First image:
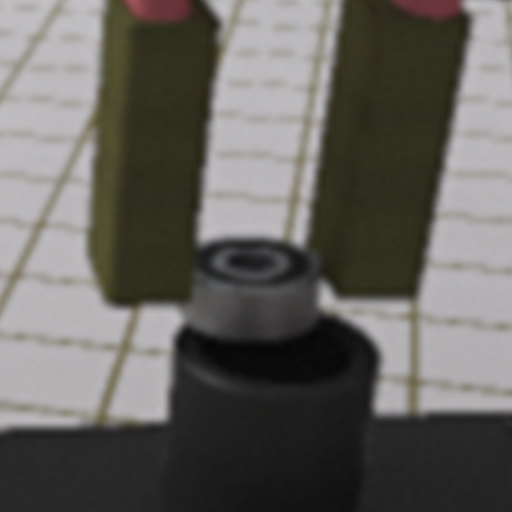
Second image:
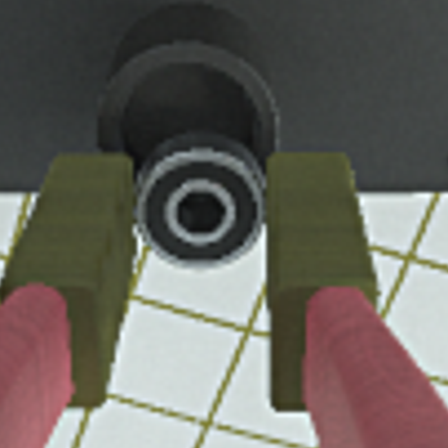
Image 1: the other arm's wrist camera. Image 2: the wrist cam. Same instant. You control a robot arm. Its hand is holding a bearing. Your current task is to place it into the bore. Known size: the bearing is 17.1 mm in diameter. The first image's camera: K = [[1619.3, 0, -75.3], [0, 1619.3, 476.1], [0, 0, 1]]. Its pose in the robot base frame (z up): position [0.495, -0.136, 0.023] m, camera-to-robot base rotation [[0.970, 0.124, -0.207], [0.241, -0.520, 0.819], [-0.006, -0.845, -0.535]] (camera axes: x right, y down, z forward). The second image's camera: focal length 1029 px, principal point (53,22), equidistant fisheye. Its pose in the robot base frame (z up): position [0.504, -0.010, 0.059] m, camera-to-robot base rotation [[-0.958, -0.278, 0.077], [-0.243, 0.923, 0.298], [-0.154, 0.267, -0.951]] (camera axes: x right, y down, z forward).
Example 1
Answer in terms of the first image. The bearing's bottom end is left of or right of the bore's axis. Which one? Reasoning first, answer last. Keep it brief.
Leading end at (247,308), bore at (276,345)
Gap along the axis ≈ 1.0 mm
Pushed straight in, it lands at (246,315)
Its miss has a component of 33.3 px left
Scale that way ≈ 8.45 px/mm
Offset = 33.3 / 8.45 = 3.9 mm
Answer: left
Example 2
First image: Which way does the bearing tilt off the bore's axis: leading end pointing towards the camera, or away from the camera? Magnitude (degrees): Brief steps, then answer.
If it were straight, the bearing would be seen about 64° from end-on
It's seen about 65° from end-on
Its rear end leans 65 - 64 = 1° away from the camera, so its leading end points towards the camera
Answer: 1 degree towards
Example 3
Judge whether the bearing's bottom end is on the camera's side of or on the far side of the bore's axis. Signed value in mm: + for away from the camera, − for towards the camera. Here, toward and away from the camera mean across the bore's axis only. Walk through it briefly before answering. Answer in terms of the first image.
The first image: leading end at (247,308), bore at (276,345)
The second image: leading end at (200,191), bore at (186,133)
Let g be the gap along the axis, d the offset away from the first image's camera, and s the offset to the right in the first image
s ≈ -3.9 mm
In the first image it looks 4.0 mm out along the axis: 0.89 g + 0.46 d + 0.01 s = 4.0
In the second image it looks 7.4 mm out along the axis: 0.37 g + 0.91 d - 0.18 s = 7.4
Solving: g = 0.9 mm, d = 7.0 mm
Answer: +7.0
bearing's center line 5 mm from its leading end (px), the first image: (250,271)
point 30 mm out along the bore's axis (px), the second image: (176,240)
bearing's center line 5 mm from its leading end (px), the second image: (200,208)
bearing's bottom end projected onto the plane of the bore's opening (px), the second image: (200,188)
